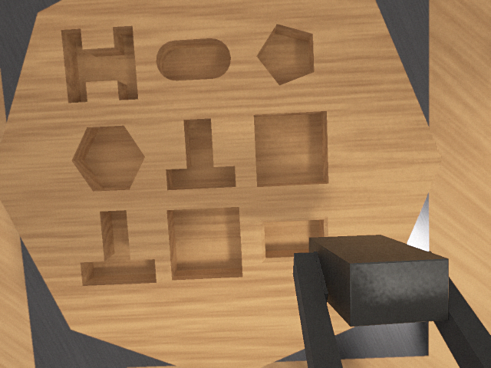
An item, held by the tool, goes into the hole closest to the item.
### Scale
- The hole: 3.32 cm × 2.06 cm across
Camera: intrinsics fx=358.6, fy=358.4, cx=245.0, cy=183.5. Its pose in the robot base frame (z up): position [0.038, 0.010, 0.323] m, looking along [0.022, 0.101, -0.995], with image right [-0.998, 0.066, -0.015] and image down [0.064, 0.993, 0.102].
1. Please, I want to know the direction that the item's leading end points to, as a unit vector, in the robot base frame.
[0.12, 0.06, -0.99]

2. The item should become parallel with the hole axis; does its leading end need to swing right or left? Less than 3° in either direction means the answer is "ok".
right

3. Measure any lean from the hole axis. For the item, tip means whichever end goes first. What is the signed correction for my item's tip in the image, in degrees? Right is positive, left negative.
7°

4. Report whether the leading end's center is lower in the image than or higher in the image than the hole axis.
higher

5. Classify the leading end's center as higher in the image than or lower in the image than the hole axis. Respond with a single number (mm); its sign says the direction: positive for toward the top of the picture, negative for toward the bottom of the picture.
3

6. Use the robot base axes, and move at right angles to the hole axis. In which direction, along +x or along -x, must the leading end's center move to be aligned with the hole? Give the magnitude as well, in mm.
+x, 17 mm

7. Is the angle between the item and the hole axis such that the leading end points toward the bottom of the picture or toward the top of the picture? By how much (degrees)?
down, 4°

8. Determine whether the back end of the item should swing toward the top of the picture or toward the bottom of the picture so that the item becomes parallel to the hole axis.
down

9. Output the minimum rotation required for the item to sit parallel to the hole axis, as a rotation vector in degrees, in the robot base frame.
[-4, 7, 0]

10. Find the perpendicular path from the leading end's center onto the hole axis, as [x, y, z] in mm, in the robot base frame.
[16.8, 1.9, 0.0]

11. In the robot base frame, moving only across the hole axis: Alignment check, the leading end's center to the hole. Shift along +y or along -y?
+y

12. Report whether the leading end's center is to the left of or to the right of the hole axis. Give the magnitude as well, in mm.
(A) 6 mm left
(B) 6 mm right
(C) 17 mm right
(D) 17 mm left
C

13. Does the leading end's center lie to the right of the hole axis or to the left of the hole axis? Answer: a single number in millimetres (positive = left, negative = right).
-17

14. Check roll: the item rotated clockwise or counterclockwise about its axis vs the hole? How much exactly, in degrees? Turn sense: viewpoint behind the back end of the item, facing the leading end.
clockwise, 2°
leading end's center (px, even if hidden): (345, 258)
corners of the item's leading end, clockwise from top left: (309, 238), (379, 235), (379, 277), (310, 281)
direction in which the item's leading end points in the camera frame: [-0.10, -0.03, 0.99]
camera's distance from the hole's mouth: 20.4 cm
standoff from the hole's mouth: 43 mm
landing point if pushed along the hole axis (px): (324, 234)
